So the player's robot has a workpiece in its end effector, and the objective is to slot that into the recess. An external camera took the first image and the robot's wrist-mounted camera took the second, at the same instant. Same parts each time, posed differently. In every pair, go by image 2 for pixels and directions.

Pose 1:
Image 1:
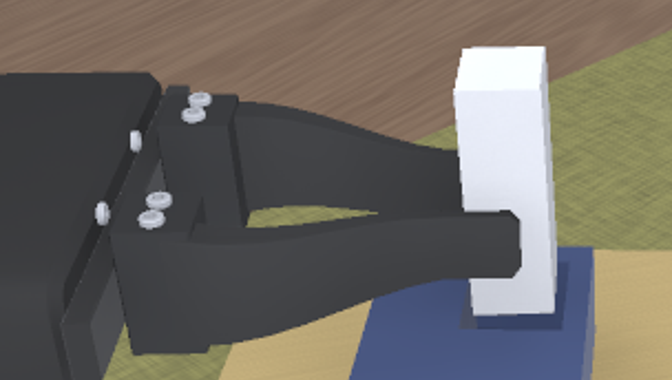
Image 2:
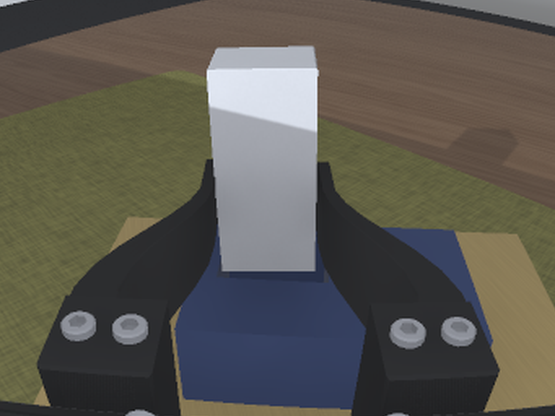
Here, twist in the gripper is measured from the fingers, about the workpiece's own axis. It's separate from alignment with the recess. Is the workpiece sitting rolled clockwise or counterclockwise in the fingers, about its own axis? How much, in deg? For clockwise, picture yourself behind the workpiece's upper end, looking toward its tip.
Clockwise, 2 deg
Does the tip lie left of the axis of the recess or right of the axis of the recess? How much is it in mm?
Left, 1.6 mm
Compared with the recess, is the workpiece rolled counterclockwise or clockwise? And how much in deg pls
Counterclockwise, 2 deg
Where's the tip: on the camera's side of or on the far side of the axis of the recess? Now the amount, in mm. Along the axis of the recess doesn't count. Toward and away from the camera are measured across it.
Far side, 0.2 mm
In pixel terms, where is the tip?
[269, 252]
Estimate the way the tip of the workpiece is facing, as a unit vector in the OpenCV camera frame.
[0.03, 0.87, 0.50]

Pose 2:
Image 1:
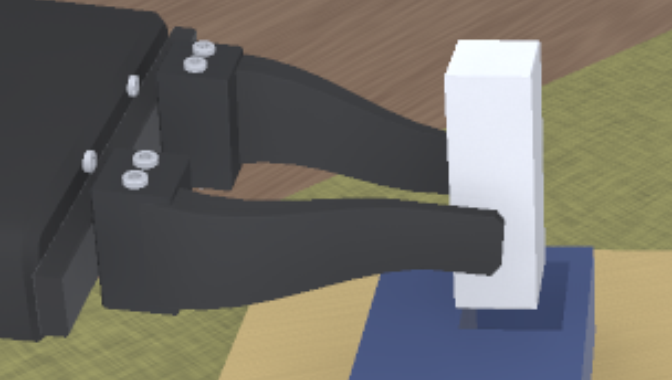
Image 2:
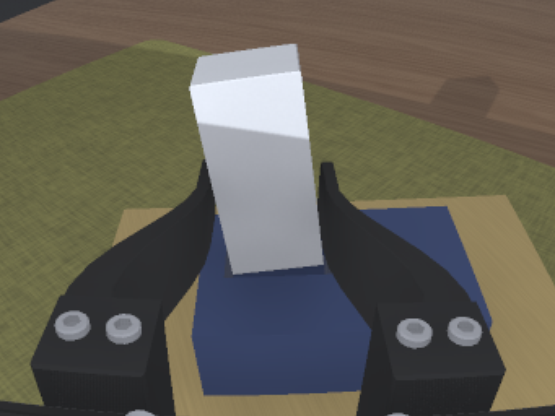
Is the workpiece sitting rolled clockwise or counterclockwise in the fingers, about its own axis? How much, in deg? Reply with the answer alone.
0 deg
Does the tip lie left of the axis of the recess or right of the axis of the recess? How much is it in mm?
Right, 0.1 mm
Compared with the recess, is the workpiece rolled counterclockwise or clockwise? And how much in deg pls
0 deg
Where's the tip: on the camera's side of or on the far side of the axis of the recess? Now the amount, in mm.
Camera's side, 3.4 mm
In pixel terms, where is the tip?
[277, 248]
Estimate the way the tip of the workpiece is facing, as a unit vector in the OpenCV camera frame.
[0.14, 0.82, 0.56]

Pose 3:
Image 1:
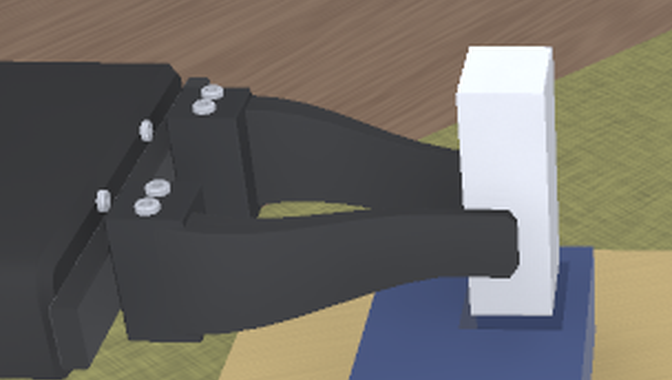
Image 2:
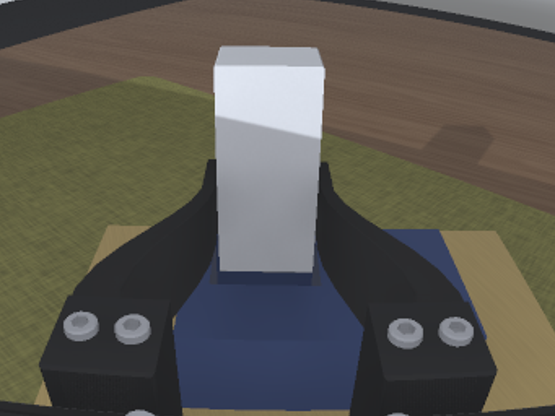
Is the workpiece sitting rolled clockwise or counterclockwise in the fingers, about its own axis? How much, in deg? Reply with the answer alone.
0 deg
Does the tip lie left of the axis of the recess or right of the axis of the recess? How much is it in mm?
Right, 0.2 mm
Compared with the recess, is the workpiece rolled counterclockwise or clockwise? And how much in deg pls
0 deg
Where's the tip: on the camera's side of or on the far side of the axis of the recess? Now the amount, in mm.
Far side, 0.2 mm
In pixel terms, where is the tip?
[266, 252]
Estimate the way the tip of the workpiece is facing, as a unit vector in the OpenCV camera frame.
[-0.01, 0.88, 0.48]
